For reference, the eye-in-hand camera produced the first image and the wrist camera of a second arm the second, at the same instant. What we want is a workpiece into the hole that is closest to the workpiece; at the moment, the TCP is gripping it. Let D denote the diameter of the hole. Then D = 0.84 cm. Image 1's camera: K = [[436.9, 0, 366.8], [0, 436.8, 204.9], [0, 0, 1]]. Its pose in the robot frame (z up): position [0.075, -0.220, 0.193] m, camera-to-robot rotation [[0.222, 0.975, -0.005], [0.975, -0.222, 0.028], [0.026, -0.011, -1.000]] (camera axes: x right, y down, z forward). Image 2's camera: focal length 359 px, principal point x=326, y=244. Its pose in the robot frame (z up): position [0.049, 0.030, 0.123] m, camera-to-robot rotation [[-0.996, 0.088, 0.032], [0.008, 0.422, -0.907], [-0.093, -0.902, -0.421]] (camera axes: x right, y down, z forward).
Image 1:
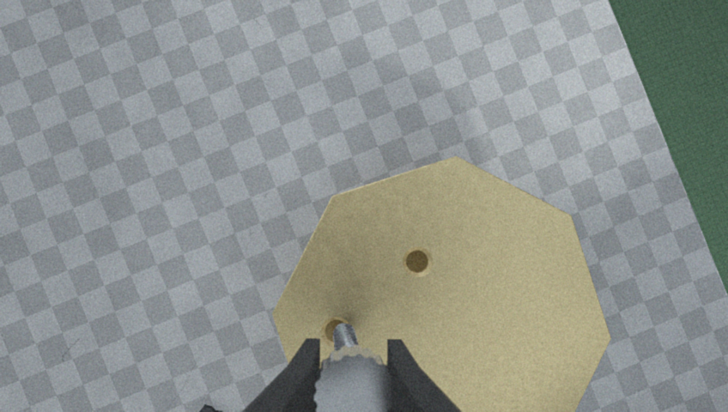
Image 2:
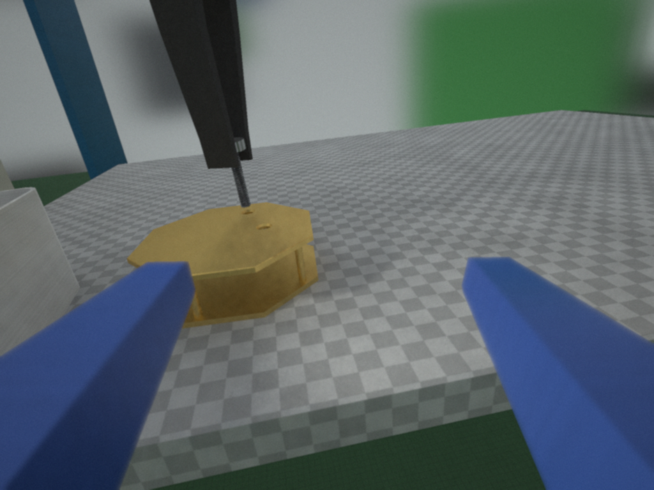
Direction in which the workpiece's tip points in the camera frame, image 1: [-0.10, 0.00, 0.99]
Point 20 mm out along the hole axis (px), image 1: x=333, y=349

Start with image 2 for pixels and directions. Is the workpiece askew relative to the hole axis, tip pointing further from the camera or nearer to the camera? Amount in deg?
Further, 4°

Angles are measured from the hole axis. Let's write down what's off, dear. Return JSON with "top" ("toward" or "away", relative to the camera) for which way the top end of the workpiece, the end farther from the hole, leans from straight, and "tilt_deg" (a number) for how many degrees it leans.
{"top": "toward", "tilt_deg": 4}
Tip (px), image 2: x=245, y=205
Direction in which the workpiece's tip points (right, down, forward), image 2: [0.12, 0.87, 0.48]
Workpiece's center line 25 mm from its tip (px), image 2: x=238, y=174
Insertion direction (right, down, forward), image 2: [0.09, 0.90, 0.42]
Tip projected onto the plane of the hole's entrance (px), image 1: x=344, y=329
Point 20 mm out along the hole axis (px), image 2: x=242, y=187
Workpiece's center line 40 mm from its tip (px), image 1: x=351, y=378

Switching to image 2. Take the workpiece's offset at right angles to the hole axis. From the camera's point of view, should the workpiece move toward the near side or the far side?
Toward the far side.
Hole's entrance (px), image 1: x=336, y=332
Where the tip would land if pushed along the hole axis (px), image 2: x=247, y=213

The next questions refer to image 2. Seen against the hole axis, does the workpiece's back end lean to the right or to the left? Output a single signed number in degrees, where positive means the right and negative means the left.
-2
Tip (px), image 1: x=344, y=333
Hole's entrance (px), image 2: x=247, y=211
